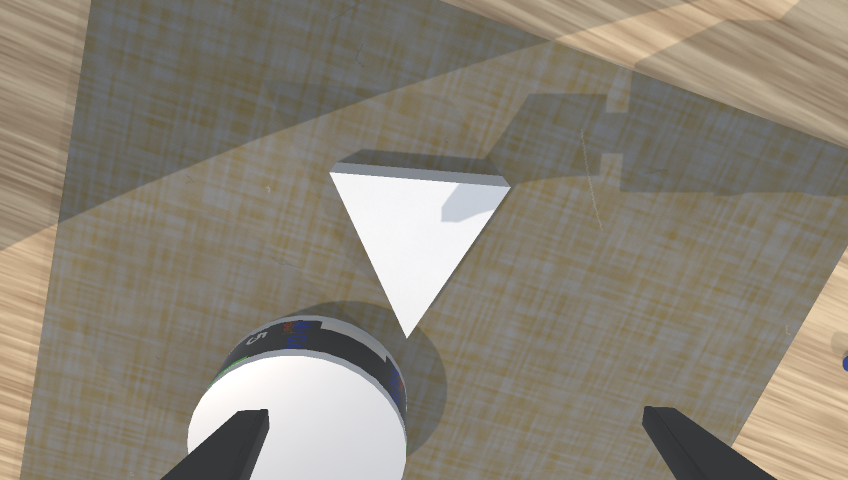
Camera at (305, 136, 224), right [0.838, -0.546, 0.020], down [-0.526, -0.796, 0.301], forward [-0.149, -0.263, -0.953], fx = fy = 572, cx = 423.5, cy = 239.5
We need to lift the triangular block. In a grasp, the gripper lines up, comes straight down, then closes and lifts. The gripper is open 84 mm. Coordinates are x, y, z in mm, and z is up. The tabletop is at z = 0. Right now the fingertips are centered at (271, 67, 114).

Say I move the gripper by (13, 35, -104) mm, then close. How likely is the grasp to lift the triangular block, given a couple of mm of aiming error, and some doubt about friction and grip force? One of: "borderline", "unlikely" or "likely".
borderline

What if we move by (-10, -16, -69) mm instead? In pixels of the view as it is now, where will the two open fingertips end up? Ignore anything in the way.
(321, 347) and (561, 346)

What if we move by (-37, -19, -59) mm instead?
(258, 405) and (504, 403)
